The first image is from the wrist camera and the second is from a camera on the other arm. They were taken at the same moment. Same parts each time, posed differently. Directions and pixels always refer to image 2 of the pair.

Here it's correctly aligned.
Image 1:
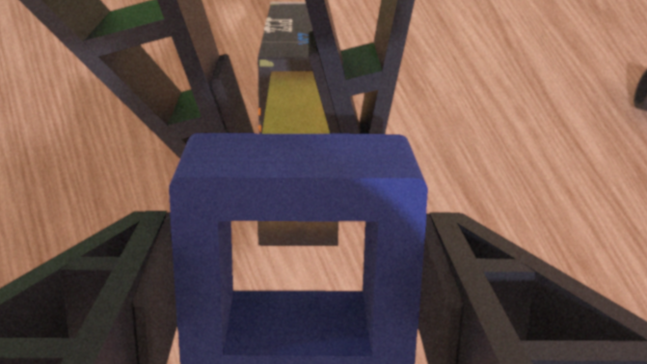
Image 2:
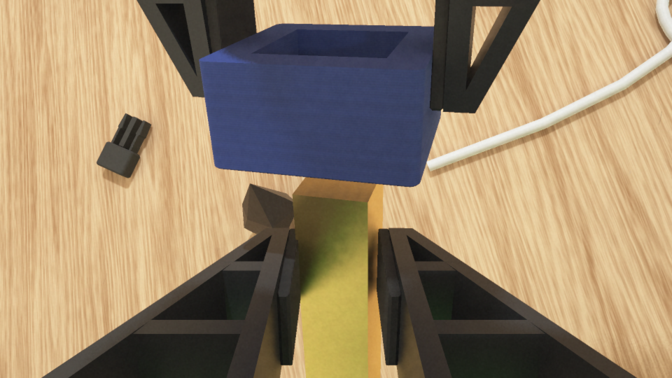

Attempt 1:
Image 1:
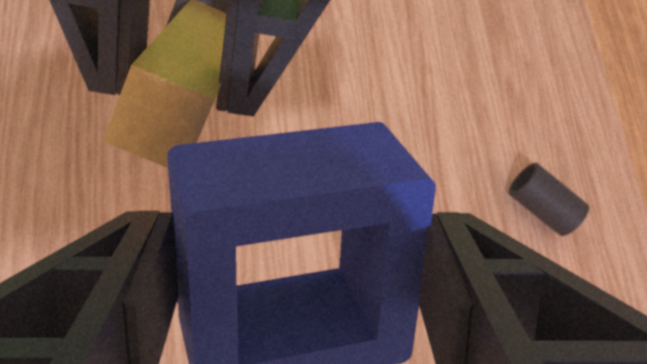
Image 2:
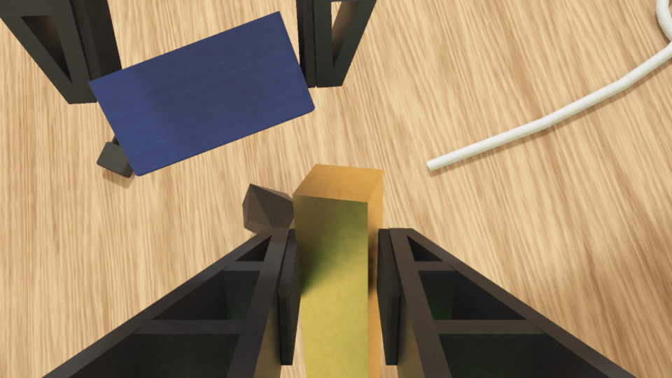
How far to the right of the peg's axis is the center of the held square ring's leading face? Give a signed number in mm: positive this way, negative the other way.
-20.5
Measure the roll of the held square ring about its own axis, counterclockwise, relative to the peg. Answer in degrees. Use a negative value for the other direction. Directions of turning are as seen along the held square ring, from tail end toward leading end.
24
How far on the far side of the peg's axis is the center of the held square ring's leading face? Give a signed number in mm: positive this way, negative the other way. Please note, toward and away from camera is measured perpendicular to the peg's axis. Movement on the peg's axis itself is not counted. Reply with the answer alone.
14.8
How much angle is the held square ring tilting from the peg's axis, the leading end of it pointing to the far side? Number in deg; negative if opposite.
-9
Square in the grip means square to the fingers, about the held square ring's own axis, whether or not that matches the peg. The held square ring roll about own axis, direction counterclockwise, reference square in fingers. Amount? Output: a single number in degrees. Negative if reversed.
-1
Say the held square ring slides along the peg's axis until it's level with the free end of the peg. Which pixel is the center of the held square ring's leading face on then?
(236, 159)
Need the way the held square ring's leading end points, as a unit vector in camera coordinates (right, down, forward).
[0.33, 0.88, 0.33]

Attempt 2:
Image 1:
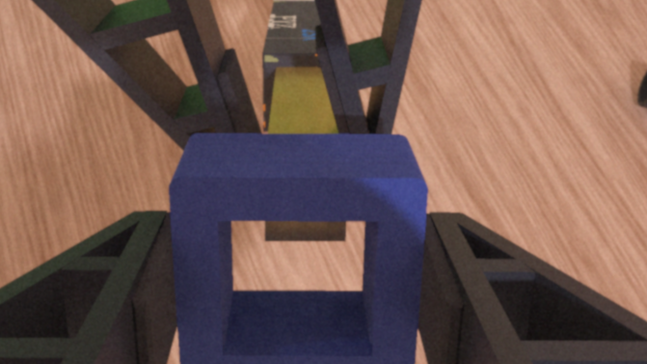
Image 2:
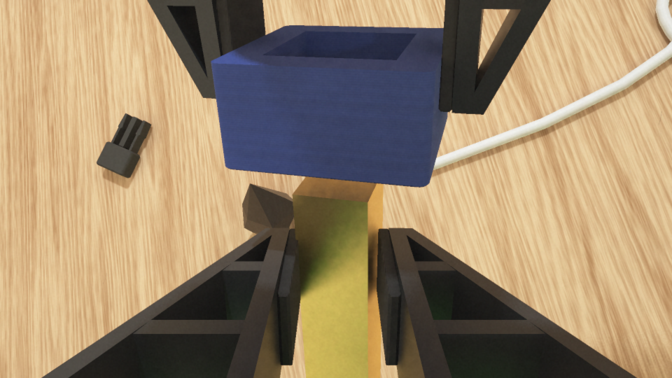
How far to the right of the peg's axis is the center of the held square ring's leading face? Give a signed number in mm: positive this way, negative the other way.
1.6
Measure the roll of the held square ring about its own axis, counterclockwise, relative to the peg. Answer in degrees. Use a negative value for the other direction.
0
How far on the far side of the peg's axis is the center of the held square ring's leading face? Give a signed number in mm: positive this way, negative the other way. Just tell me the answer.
0.8
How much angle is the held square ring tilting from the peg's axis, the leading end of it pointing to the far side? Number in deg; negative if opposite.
0
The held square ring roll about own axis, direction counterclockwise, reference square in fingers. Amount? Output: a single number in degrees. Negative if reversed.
0
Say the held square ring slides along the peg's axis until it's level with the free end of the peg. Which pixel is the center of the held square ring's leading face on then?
(347, 179)
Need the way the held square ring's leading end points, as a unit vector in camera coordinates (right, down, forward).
[0.03, 0.89, 0.45]
